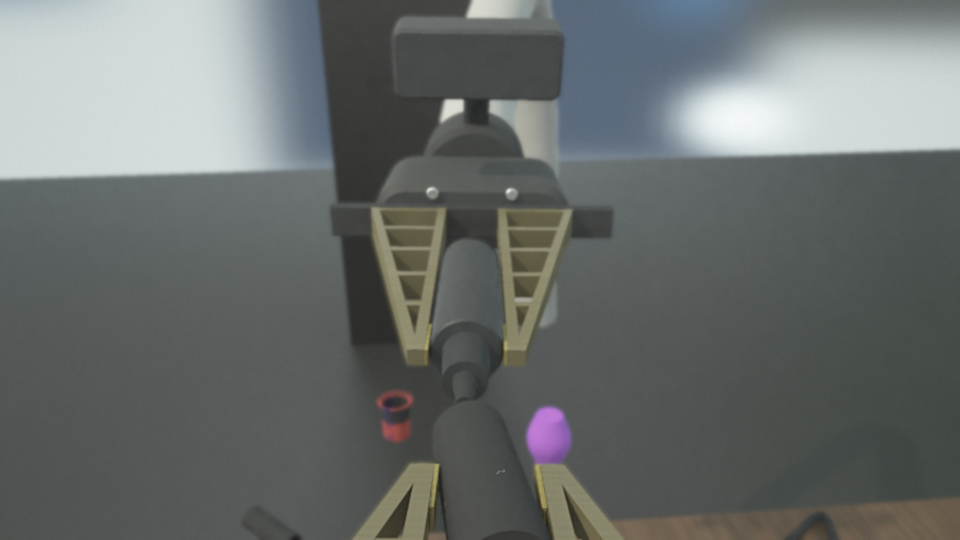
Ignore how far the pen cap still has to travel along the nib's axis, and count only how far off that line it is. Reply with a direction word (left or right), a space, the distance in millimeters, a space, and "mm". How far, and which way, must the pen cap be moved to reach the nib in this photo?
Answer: left 1.5 mm

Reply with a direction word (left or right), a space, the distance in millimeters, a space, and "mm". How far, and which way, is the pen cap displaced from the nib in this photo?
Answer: right 1.5 mm

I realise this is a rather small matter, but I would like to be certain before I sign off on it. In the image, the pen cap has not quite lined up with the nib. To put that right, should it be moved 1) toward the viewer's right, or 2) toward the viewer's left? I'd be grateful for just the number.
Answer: 2

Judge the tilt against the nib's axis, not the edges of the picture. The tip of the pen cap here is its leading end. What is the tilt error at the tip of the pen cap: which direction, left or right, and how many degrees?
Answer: Left, 7.5°

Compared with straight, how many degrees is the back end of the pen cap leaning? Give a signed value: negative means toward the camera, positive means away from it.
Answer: -9.6°

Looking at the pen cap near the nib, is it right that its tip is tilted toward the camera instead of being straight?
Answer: No

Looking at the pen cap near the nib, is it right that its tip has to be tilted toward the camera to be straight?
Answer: Yes
